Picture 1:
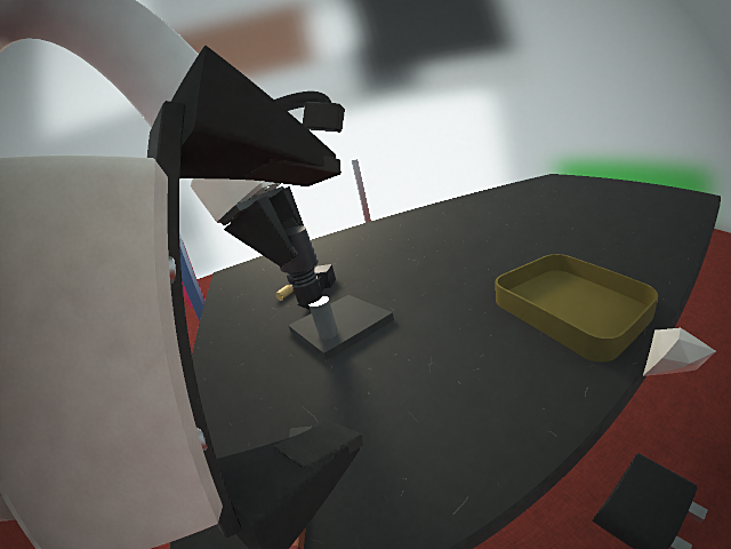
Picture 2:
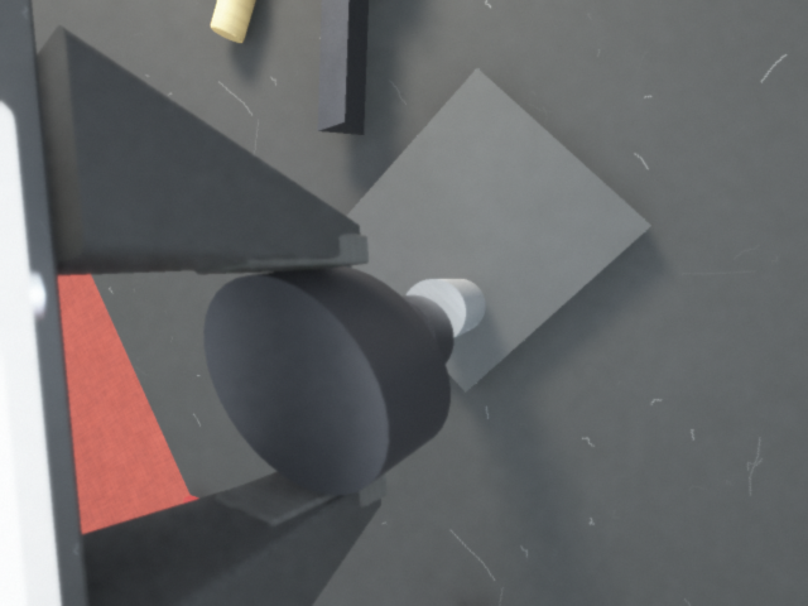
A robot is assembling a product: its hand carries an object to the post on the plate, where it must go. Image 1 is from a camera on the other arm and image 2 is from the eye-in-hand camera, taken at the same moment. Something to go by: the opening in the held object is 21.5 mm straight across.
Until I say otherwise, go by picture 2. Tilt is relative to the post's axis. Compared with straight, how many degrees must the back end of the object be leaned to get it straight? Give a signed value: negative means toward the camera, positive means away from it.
-2°
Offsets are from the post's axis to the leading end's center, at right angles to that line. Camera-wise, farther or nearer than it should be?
Farther
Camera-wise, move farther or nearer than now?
Nearer
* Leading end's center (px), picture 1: (310, 298)
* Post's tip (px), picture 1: (318, 301)
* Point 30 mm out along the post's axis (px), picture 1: (310, 272)
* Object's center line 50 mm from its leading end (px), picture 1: (293, 249)
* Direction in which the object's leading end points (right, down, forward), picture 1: [0.25, 0.90, 0.35]
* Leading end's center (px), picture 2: (413, 337)
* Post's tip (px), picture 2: (433, 311)
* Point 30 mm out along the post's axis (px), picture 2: (402, 319)
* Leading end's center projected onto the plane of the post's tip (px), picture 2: (419, 334)
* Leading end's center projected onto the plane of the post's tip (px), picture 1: (312, 305)
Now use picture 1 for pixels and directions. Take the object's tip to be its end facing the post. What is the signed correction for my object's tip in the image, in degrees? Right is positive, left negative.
-2°
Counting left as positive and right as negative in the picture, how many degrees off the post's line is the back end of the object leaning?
2°
